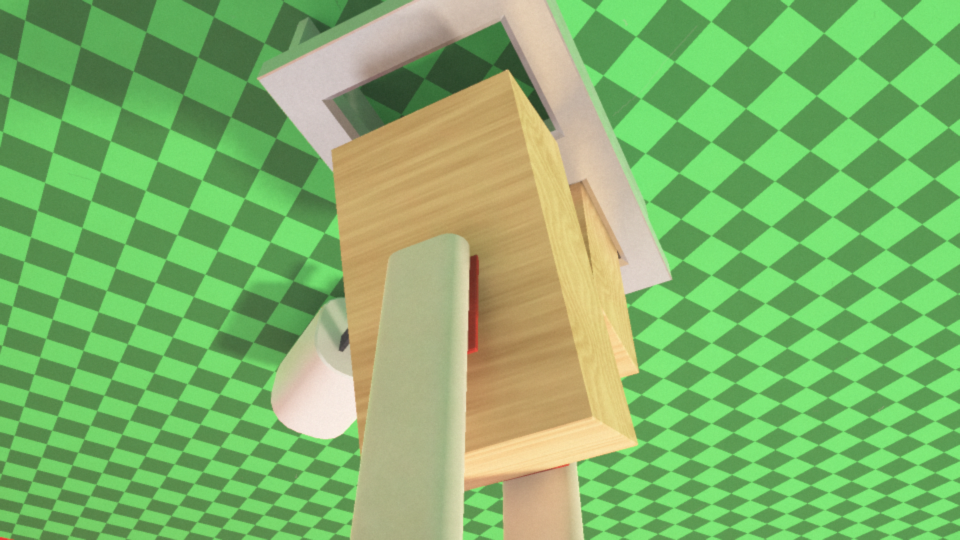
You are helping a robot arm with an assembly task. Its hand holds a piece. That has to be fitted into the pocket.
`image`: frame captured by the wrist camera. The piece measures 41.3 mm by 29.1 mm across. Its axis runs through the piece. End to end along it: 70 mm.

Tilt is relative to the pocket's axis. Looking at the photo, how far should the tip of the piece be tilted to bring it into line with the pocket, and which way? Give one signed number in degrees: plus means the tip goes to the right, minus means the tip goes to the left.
11.6°

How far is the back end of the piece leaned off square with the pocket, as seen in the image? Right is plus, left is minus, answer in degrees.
11.6°

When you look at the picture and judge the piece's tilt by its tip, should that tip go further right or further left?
The tip should go further right.

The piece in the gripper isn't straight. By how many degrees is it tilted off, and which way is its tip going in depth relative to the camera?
17.0°, tip toward the camera

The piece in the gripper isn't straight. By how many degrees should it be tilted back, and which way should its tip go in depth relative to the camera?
17.0°, tip away from the camera

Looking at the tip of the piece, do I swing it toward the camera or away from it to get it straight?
Away

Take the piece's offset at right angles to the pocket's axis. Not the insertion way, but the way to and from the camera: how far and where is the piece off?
1.0 mm too close to the camera

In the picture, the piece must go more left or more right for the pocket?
More left
